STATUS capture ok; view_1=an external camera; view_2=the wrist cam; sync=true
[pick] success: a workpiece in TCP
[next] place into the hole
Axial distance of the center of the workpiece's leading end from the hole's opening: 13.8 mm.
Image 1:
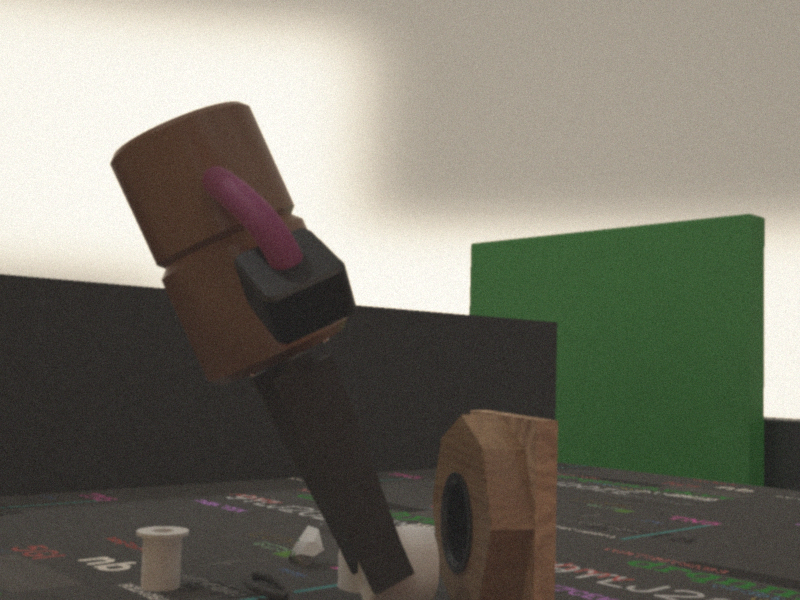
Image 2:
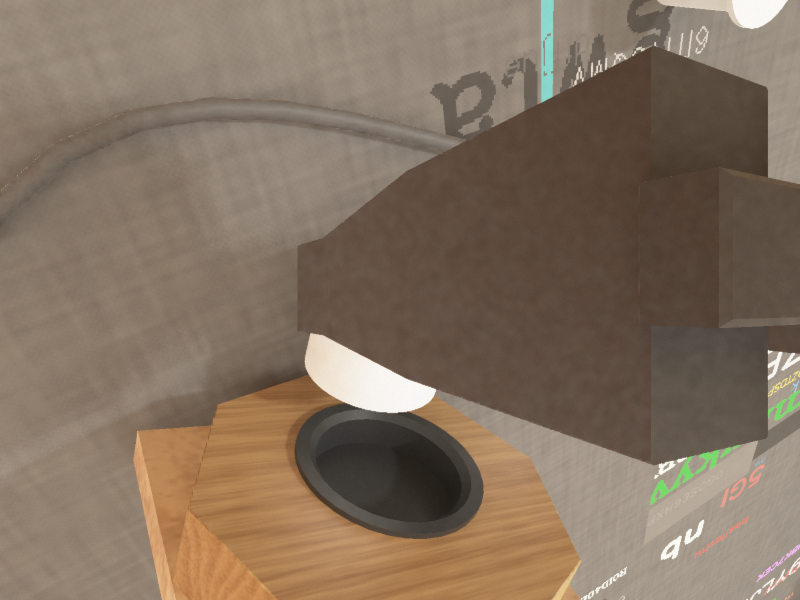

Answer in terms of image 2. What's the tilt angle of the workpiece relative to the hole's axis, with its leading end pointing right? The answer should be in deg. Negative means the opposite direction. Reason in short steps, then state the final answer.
Leading end at (371, 370)
10 mm back along its center line: (379, 340)
If it were straight, that would be at (381, 339)
The difference has a component of 0.8 px left
At about 3.62 px/mm, that's 0.8 / 3.62 = 0.2 mm
Its tail end leans asin(0.2 / 10) = 1° that way, so its leading end points right
So: 1

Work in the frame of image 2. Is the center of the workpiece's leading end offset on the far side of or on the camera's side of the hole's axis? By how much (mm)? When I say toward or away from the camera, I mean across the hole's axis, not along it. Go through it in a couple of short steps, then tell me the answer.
Image 2: leading end at (371, 370), hole at (391, 459)
Image 1: leading end at (426, 565), hole at (454, 522)
Let g be the gap along the axis, d the offset away from image 2's camera, and s the offset to the right in image 2
s ≈ -12.8 mm
In image 2 it looks 20.8 mm out along the axis: 0.81 g + 0.58 d + 0.03 s = 20.8
In image 1 it looks 21.0 mm across the axis (down is positive): 0.68 d - 0.73 s = 21.0
Solving: g = 13.9 mm, d = 17.1 mm
So: far side, 17.1 mm

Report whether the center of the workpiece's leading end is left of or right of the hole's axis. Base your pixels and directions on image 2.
left

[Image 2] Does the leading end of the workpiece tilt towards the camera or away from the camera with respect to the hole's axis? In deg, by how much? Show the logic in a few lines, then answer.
If it were straight, the workpiece would be seen about 62° from end-on
It's seen about 59° from end-on
Its tail end leans 62 - 59 = 3° towards the camera, so its leading end points away from the camera
So: away, 3°
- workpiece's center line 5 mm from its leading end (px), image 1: (417, 565)
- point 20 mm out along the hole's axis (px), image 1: (416, 522)
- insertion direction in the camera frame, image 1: [0.97, 0.05, 0.24]
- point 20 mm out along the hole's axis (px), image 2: (413, 396)
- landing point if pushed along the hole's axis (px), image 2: (358, 410)
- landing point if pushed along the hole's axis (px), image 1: (452, 564)
